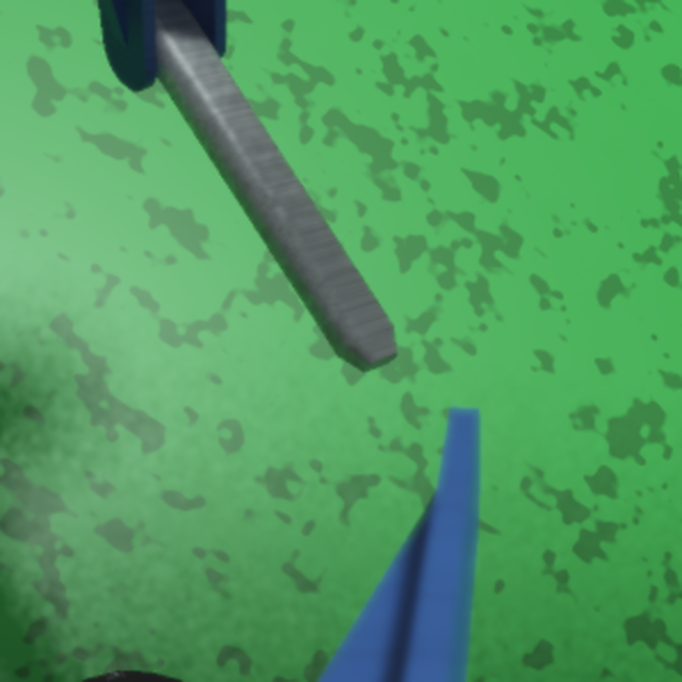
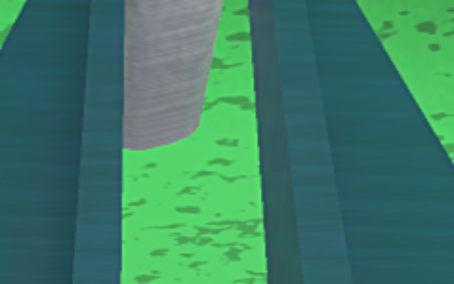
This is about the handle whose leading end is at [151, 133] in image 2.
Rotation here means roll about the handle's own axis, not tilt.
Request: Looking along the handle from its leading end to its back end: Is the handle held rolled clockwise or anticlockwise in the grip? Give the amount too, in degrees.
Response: 16 degrees clockwise
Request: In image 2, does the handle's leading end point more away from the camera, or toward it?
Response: away
